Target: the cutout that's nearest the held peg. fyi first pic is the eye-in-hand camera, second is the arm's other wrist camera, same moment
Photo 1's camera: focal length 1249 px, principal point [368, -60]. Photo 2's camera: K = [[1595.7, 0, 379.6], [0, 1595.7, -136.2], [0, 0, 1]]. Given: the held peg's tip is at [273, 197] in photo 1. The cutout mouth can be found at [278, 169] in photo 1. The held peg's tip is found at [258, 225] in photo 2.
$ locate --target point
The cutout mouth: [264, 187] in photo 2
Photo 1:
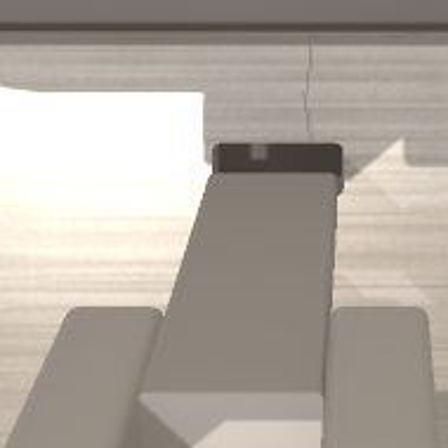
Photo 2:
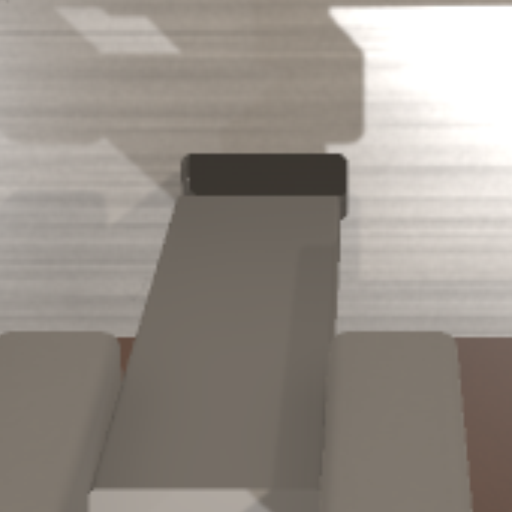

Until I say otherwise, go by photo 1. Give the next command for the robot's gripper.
It's lined up and straight, so guide it straight in.
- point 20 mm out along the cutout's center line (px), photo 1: [265, 239]
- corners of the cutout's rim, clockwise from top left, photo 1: [211, 143], [343, 143], [343, 196], [213, 196]
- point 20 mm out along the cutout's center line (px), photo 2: [248, 280]
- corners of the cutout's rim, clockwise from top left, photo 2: [180, 153], [348, 153], [348, 220], [182, 220]
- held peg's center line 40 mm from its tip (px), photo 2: [216, 471]
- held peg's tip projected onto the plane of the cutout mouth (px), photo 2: [264, 187]
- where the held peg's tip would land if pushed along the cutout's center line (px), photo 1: [278, 169]
